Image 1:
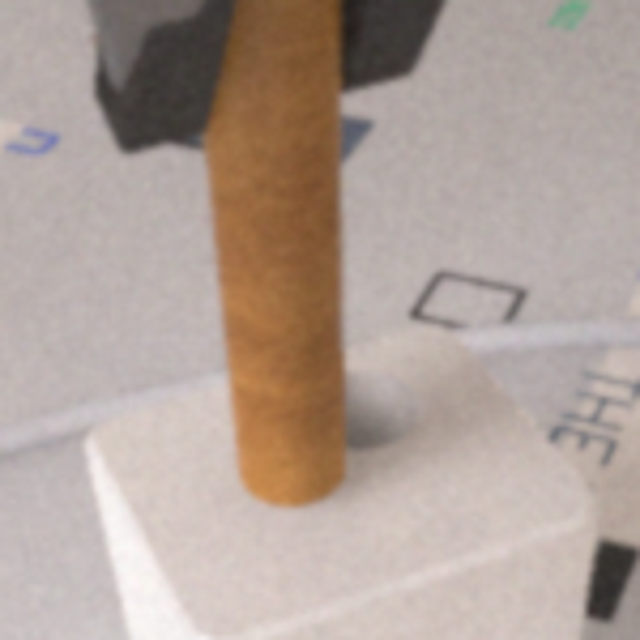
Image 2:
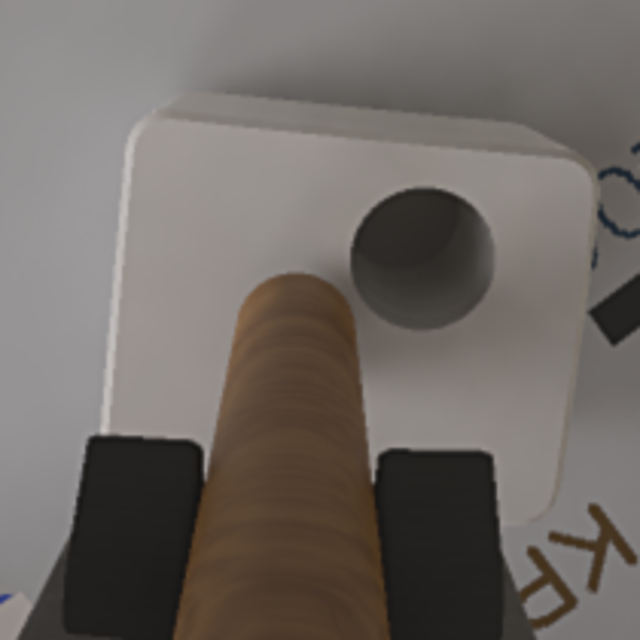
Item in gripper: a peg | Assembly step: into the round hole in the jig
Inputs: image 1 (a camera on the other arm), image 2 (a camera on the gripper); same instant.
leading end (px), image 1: (292, 469)
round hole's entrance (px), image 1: (359, 408)
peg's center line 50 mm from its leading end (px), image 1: (268, 69)
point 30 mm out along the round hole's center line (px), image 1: (352, 194)
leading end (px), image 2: (295, 330)
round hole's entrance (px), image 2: (423, 259)
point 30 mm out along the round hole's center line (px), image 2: (449, 316)
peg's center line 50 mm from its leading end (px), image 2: (287, 507)
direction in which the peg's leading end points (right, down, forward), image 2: [0.01, -0.02, 1.00]
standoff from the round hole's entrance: 1.9 mm
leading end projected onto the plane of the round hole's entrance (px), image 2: (295, 326)
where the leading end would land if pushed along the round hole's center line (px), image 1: (293, 480)
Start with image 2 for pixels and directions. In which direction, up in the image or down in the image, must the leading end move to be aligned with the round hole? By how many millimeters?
up, 7.7 mm
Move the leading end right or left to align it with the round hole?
right
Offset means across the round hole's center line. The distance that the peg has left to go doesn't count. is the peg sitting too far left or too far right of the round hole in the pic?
too far left
